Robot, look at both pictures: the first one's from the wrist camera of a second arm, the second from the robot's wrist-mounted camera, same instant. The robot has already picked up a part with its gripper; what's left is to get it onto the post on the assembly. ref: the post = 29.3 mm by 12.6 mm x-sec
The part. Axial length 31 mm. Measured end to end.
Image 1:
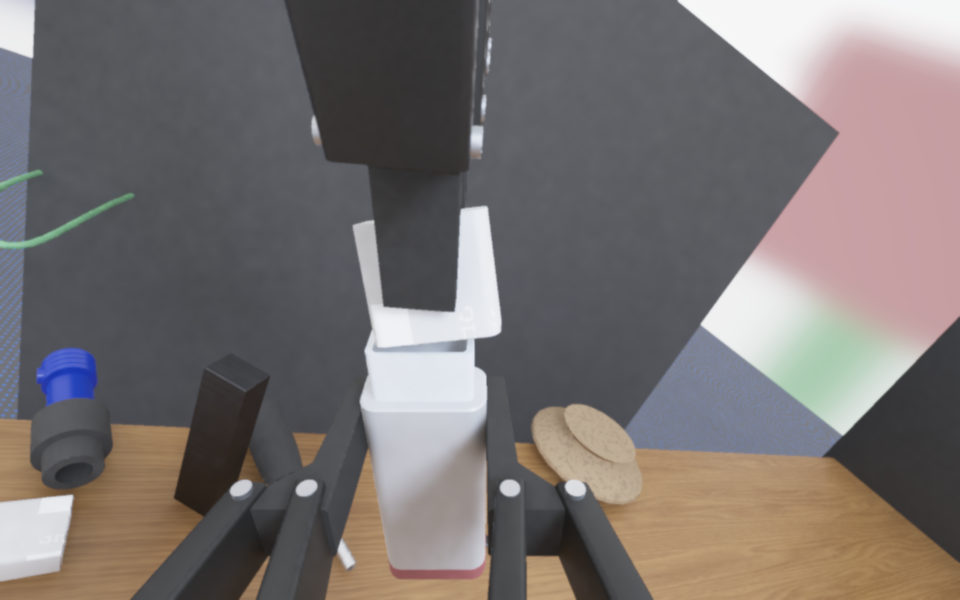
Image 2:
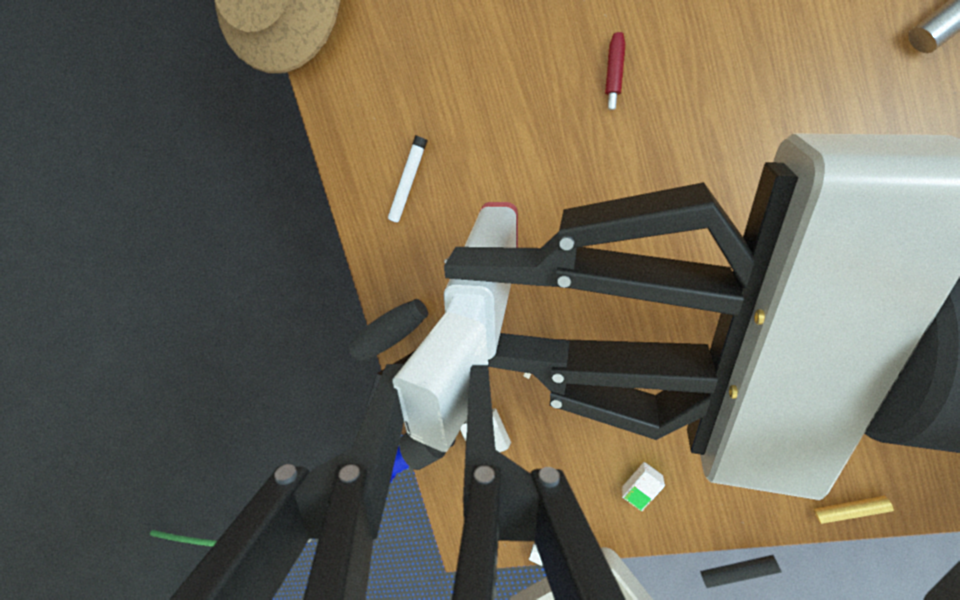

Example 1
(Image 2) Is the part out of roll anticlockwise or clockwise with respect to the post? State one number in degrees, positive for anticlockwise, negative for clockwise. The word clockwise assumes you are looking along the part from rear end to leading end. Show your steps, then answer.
Across its leading end, its midline runs from (448, 342) to (487, 355)
Matched to the post, that would run from (448, 343) to (487, 355)
So it's rolled about 2° clockwise
Final answer: -2
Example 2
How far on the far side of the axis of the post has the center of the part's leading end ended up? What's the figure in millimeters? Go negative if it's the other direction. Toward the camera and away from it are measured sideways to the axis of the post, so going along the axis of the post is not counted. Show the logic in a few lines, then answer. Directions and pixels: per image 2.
Image 2: leading end at (467, 349), post at (461, 351)
Image 1: leading end at (440, 332), post at (421, 340)
Let g be the gap along the axis, d the offset away from image 2's camera, and s the offset to the right in image 2
s ≈ 1.9 mm
In image 2 it looks -1.5 mm out along the axis: 0.66 g + 0.75 d - 0.01 s = -1.5
In image 1 it looks 5.2 mm across the axis (right is positive): -0.9 d - 0.44 s = 5.2
Solving: g = 5.4 mm, d = -6.7 mm
Final answer: -6.7
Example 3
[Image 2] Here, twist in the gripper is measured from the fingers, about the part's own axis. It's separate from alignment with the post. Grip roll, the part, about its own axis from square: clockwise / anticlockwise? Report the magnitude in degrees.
Anticlockwise, 3°
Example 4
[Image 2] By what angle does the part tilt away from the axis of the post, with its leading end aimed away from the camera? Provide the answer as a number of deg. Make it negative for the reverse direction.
-12
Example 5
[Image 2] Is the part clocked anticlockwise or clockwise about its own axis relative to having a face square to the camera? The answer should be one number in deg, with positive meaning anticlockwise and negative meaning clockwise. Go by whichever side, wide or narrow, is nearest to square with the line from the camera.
+27
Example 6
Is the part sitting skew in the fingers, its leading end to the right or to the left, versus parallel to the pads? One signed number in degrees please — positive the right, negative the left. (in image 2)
+26
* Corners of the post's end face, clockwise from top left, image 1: (373, 327), (474, 327), (473, 354), (363, 354)
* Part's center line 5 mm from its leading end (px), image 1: (437, 314)
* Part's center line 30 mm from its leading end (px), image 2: (423, 414)
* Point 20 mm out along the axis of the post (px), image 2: (449, 389)
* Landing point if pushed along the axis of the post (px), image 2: (470, 340)
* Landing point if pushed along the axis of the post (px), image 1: (441, 348)
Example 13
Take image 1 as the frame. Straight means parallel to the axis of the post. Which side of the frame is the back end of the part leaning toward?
Left
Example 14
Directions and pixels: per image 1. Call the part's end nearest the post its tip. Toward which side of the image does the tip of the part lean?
Right
